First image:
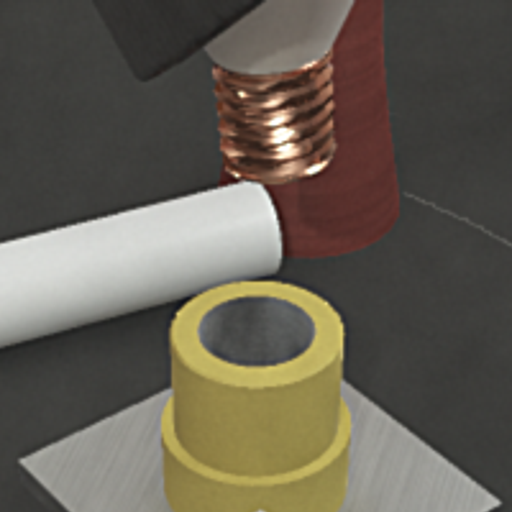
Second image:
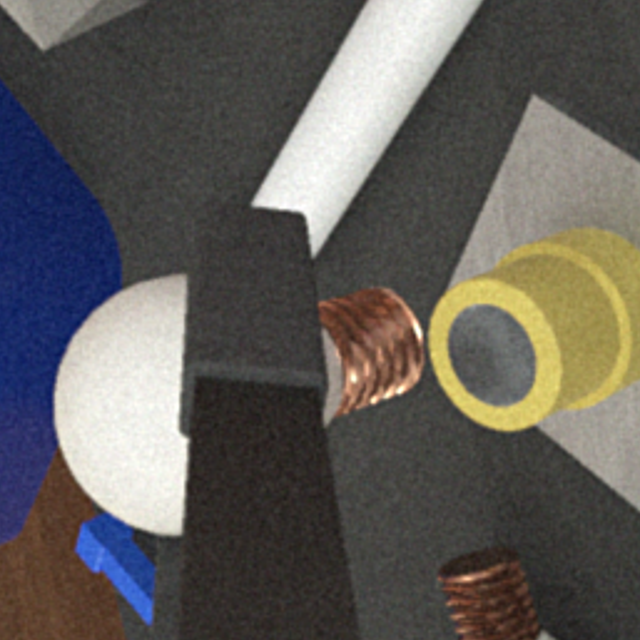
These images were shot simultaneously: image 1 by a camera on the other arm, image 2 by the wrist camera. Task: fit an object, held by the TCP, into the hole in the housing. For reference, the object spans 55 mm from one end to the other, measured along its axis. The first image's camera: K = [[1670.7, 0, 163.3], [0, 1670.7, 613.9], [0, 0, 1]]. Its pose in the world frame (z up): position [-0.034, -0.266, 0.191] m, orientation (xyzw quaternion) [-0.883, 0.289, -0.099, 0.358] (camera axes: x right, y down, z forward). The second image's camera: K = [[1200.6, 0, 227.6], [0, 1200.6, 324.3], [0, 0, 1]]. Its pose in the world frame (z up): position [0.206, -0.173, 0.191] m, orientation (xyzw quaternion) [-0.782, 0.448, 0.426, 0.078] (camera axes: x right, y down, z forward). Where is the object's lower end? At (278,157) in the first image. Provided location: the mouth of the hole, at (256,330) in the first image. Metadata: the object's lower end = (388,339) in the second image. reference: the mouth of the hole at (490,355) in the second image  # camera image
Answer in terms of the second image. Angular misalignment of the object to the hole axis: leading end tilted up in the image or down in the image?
Down
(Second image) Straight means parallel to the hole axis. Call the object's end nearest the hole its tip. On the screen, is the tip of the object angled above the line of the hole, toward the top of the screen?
No
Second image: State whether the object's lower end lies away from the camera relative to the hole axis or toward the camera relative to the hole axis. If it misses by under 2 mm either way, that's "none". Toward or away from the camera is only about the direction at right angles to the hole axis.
Toward
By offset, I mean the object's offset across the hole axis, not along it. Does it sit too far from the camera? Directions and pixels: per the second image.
No.
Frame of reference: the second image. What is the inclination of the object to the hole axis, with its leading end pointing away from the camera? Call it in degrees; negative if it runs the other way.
-4
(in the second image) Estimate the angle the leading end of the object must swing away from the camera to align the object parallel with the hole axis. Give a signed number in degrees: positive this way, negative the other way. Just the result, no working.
4
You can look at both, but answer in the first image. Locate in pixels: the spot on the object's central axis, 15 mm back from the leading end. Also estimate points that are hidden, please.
(271,59)
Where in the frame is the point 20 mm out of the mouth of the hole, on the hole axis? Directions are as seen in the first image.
(257,217)
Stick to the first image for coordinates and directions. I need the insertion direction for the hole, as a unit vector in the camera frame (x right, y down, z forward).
[0.03, 0.69, 0.72]
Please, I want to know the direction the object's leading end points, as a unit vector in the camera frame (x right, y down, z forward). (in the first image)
[0.11, 0.73, 0.68]
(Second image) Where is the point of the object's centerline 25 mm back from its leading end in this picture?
(259,380)
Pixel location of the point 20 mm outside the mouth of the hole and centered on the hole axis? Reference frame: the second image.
(413,391)
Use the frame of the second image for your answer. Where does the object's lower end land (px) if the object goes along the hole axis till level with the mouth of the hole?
(484,300)
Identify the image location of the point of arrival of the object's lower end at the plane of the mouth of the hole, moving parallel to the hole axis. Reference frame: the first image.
(275,295)
